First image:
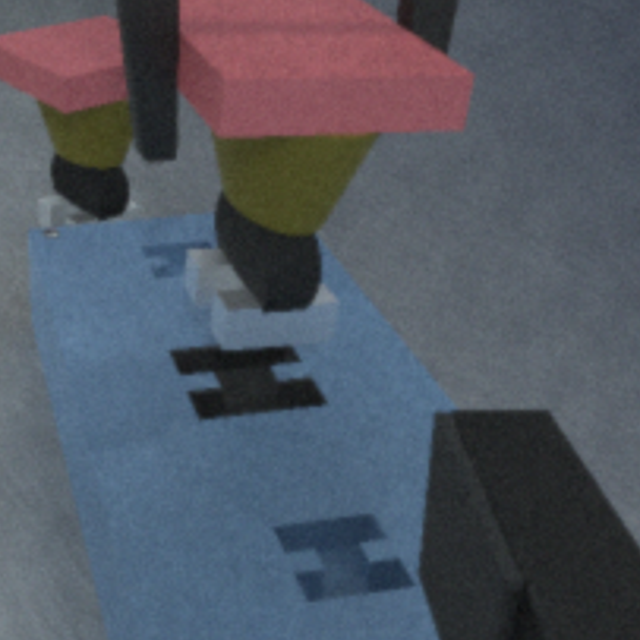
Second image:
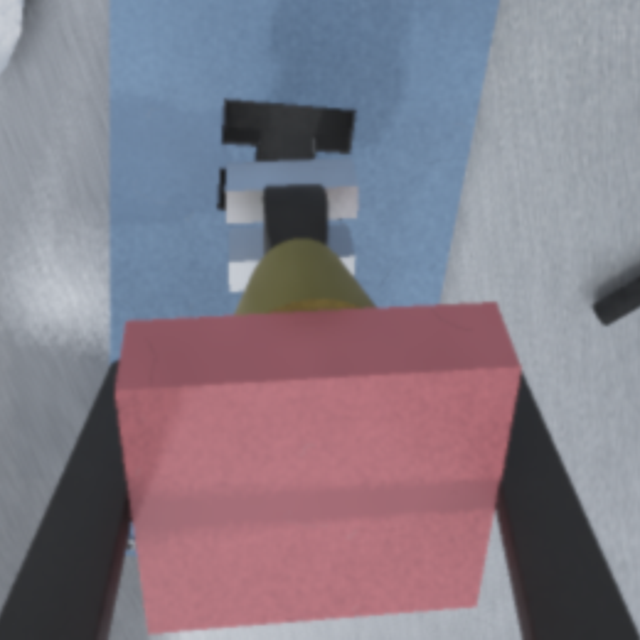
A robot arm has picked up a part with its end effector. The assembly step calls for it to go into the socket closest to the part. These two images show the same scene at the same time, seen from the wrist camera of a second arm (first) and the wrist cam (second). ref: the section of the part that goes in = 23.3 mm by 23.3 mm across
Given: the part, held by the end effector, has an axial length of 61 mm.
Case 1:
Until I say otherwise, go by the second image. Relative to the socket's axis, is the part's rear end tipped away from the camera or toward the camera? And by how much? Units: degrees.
Away, 4°

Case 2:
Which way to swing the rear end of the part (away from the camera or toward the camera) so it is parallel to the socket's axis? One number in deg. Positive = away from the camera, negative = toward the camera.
-4

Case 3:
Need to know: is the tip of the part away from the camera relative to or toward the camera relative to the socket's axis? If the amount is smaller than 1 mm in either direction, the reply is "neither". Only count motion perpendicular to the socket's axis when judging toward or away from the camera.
Away

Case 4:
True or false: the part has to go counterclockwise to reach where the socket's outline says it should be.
False.

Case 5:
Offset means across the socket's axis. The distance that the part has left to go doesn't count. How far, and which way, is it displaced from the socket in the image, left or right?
1.3 mm right

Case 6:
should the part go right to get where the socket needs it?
no

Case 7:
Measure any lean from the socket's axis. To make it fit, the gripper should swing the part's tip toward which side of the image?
Right

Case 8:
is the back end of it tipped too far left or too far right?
right
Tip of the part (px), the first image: (255, 315)
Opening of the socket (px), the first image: (245, 376)
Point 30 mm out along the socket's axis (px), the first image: (248, 243)
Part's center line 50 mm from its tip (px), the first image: (287, 86)
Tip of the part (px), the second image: (289, 208)
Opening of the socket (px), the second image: (284, 161)
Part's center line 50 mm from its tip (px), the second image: (311, 434)
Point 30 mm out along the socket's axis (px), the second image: (280, 251)
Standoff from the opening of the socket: 14.6 mm
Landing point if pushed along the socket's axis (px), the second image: (290, 167)
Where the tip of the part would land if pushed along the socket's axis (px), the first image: (254, 379)
